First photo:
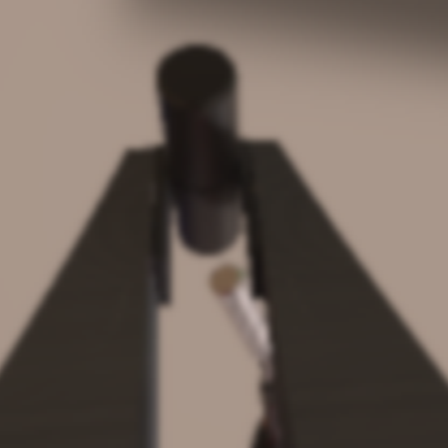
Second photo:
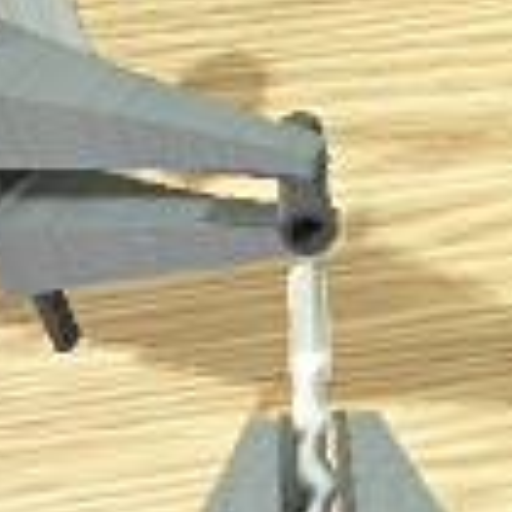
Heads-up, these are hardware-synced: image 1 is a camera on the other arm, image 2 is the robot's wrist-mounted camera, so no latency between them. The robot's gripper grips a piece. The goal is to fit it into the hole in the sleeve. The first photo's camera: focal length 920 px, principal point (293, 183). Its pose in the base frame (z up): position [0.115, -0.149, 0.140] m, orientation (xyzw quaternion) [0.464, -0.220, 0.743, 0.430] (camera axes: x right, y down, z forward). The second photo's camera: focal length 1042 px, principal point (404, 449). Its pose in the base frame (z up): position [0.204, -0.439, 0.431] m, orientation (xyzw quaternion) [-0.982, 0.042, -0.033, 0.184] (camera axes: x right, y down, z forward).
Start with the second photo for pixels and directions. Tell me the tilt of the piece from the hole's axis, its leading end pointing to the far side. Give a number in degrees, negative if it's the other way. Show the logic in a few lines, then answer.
If it were straight, the piece would be seen about 35° from end-on
It's seen about 24° from end-on
Its rear end leans 35 - 24 = 11° to the near side, so its leading end points to the far side
Answer: +11
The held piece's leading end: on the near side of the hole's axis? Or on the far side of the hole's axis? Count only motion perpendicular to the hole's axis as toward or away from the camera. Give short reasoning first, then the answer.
The second photo: leading end at (306, 278), hole at (307, 232)
The first photo: leading end at (225, 278), hole at (208, 227)
Let g be the gap along the axis, d the offset away from the second photo's camera, and s the offset to the right in the second photo
s ≈ -0.9 mm
In the second photo it looks 10.1 mm out along the axis: 0.54 g + 0.84 d = 10.1
In the first photo it looks 2.9 mm across the axis (right is positive): -1.0 d - 0.08 s = 2.9
Solving: g = 23.1 mm, d = -2.8 mm
Answer: Near side
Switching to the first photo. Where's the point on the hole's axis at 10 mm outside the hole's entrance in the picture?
(210, 249)
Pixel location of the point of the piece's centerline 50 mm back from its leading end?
(265, 351)
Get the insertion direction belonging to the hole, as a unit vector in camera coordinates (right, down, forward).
[0.04, -0.52, -0.86]
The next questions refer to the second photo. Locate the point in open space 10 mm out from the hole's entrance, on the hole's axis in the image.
(308, 256)
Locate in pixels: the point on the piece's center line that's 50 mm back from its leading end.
(312, 390)
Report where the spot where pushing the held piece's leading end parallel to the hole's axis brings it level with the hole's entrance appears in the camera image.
(302, 222)
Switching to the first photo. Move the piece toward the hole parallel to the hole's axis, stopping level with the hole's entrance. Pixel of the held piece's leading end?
(223, 229)
